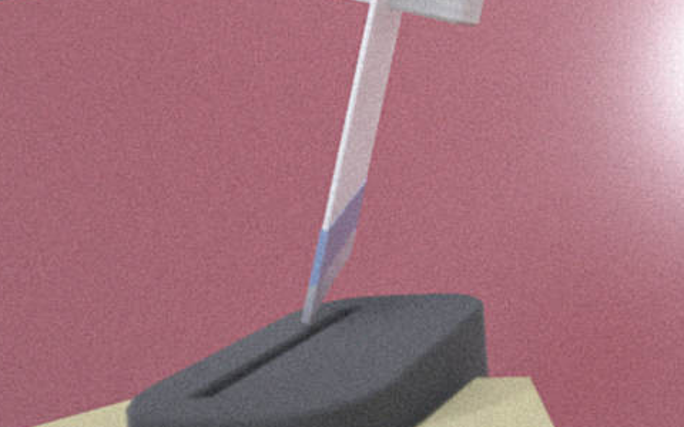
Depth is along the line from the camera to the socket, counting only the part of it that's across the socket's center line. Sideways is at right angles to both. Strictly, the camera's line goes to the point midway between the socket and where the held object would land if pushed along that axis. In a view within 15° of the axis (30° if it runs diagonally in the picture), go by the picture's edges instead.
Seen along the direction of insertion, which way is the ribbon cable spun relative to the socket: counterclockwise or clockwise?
It's spun counterclockwise.

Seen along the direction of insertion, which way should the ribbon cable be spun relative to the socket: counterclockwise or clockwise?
It should be spun clockwise.

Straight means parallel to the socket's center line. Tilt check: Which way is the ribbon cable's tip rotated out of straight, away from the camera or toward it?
The tip is rotated 9° away from the camera.

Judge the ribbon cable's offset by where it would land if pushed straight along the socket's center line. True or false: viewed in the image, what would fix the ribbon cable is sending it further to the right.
False

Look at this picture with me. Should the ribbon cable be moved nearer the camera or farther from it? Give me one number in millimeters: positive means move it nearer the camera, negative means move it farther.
+18 mm

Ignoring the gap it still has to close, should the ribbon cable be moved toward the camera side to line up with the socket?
Yes

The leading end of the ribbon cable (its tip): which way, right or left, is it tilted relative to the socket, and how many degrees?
Left, 14°

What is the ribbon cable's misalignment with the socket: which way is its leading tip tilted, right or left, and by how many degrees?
Left, 14 degrees
